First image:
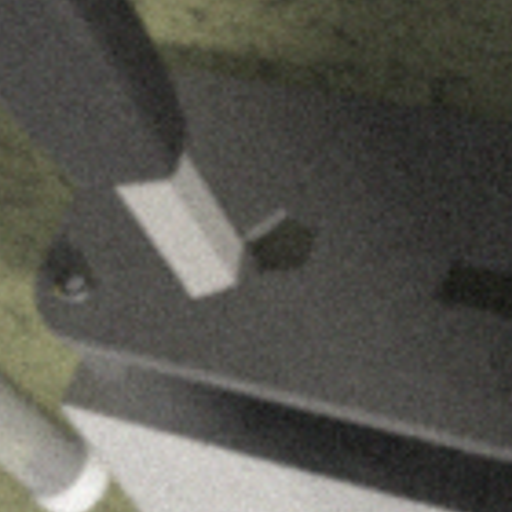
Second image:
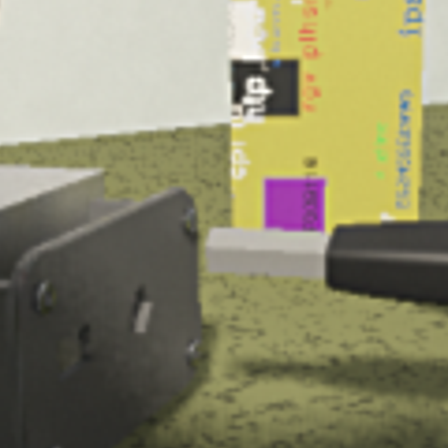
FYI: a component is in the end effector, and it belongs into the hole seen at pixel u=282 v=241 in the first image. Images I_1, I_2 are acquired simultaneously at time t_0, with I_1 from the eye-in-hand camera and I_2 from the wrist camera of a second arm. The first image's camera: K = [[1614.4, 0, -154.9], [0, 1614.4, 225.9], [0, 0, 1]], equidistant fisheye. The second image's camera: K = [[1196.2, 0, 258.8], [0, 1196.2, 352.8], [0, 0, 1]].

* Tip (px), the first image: (211, 267)
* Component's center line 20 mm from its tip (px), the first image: (118, 129)
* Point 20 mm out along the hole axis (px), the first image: (226, 118)
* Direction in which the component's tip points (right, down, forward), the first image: [0.52, 0.55, 0.66]
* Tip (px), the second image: (210, 250)
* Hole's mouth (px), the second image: (140, 310)
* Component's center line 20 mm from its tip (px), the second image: (353, 257)
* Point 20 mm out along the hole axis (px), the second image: (271, 322)
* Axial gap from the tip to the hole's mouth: 11.1 mm
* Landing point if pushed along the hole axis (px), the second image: (138, 245)
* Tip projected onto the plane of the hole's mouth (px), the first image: (243, 328)
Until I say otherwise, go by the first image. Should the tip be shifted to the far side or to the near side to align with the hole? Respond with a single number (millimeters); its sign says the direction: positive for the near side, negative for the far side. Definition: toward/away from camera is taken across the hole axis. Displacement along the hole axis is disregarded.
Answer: -6.8
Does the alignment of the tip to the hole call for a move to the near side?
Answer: No
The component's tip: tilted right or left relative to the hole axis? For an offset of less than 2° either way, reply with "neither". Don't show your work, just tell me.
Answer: Right
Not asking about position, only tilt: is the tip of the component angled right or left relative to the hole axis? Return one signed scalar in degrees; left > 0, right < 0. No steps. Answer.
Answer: -4
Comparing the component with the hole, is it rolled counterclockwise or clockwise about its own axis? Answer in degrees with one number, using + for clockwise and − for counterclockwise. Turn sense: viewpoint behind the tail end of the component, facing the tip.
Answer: -14
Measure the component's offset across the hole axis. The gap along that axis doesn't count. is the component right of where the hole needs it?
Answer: no
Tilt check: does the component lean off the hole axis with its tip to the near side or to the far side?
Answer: Near side
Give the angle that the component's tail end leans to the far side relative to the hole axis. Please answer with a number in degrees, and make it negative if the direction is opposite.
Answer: +5
